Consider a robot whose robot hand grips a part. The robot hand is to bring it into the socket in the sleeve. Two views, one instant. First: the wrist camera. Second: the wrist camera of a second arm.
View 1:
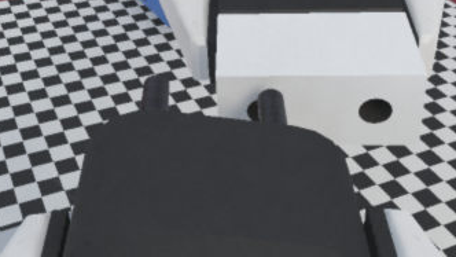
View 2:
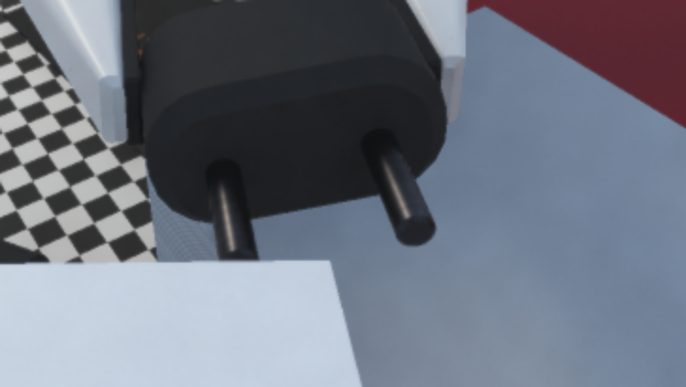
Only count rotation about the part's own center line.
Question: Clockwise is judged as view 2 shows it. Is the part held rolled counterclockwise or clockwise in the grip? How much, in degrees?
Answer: Counterclockwise, 10°
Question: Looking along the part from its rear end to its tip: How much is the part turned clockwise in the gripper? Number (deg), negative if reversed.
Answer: 10
